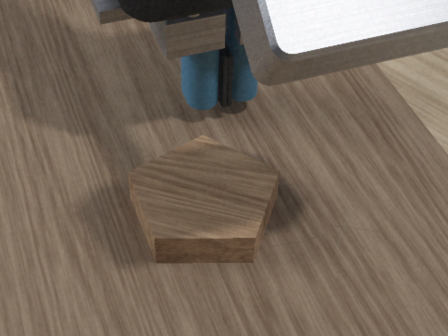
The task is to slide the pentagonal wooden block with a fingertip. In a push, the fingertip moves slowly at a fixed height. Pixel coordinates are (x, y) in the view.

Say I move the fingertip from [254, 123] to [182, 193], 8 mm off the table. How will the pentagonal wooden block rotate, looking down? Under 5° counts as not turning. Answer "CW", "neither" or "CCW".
CCW
